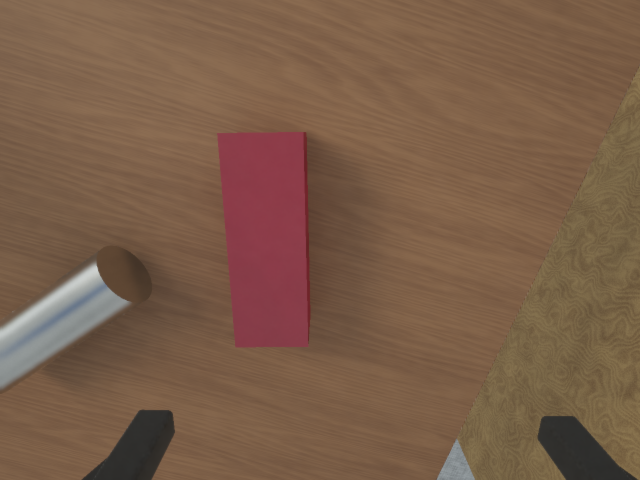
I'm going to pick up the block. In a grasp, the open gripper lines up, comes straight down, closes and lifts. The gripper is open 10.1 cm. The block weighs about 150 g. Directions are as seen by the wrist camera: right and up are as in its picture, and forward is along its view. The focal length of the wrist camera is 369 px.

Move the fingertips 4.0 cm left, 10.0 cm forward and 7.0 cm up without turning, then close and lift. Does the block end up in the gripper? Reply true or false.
true

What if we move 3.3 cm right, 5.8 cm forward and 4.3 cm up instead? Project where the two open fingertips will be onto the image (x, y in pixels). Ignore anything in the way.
(303, 257) and (535, 260)

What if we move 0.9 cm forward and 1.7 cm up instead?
(186, 351) and (519, 356)

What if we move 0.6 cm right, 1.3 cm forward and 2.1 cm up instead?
(208, 336) and (532, 340)

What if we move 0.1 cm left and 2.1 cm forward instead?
(195, 391) and (497, 395)
